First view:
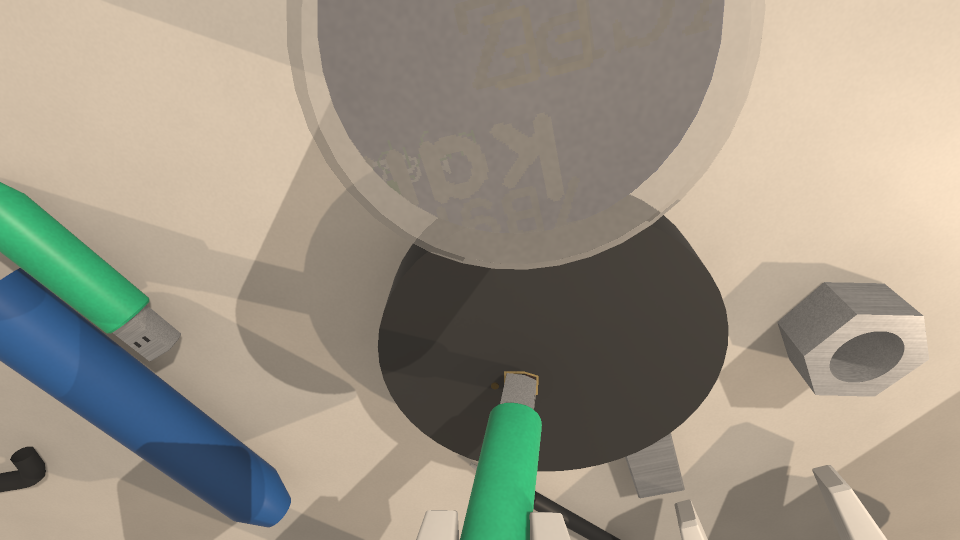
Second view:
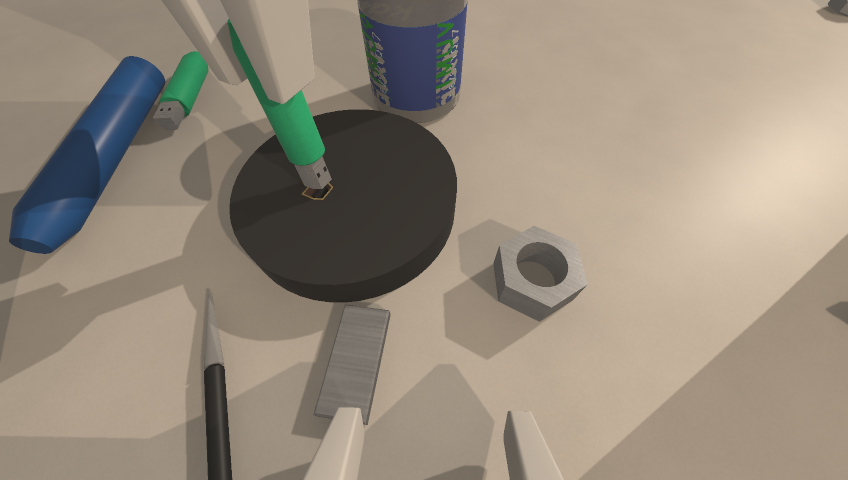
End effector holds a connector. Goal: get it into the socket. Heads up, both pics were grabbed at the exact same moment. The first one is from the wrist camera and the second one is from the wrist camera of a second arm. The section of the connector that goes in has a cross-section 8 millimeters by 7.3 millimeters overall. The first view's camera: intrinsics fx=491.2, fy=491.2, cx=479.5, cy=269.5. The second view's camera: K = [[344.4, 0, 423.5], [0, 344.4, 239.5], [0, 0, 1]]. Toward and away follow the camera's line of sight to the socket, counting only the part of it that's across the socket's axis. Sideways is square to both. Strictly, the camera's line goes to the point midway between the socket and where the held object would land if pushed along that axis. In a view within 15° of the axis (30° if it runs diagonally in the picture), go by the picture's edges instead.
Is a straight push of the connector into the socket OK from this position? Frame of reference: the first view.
Not yet. Swing the connector's back end 9° right and 5° to the far side, pivoting on its tip. Shift the connector 1.7 mm to the far side. Then guide it straight in.
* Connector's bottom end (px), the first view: (521, 386)
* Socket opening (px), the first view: (521, 385)
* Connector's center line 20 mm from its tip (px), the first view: (510, 449)
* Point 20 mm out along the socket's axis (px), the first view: (524, 452)
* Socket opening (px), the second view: (318, 189)
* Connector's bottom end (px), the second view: (319, 182)
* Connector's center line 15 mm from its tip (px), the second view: (304, 147)
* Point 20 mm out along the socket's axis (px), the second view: (301, 148)
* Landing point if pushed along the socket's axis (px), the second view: (321, 186)
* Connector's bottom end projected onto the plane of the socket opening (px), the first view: (520, 380)
